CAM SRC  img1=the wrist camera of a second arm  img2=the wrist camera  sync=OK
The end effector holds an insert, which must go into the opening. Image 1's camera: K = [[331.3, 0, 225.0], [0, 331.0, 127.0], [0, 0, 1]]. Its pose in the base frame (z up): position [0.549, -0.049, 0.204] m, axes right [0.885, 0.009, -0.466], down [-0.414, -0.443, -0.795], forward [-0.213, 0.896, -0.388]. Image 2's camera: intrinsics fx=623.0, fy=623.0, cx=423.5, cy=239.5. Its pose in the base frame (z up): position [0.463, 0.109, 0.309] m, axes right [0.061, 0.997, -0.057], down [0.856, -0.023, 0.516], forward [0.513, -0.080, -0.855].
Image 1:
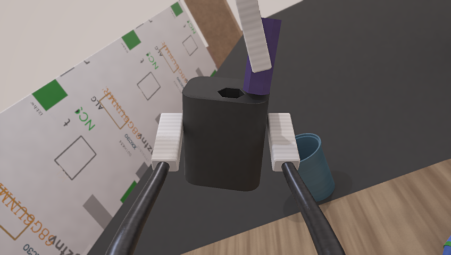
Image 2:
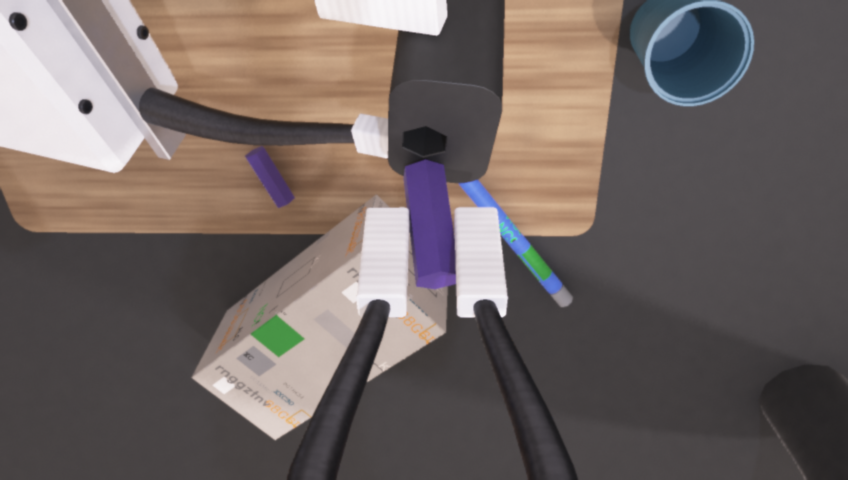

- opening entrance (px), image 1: (231, 92)
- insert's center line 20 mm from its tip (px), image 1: (262, 47)
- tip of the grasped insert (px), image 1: (255, 91)

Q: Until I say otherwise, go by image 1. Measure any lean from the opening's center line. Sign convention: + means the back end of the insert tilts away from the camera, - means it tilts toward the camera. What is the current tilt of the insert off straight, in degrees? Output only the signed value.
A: +11

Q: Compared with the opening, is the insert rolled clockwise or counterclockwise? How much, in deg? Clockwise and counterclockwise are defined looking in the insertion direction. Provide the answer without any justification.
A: 3° clockwise
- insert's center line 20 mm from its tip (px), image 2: (431, 236)
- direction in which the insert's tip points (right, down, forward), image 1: [-0.12, 0.94, 0.32]
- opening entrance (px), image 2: (424, 142)

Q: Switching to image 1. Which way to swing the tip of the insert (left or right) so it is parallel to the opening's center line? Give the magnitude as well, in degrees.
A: 4° right

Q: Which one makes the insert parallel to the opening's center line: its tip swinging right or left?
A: right
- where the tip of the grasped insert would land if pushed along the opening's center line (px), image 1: (255, 94)
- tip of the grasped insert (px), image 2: (423, 171)
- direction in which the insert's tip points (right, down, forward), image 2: [-0.11, -0.90, 0.42]
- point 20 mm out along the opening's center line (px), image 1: (233, 50)
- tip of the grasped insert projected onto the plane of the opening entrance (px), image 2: (423, 167)
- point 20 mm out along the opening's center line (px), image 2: (418, 206)
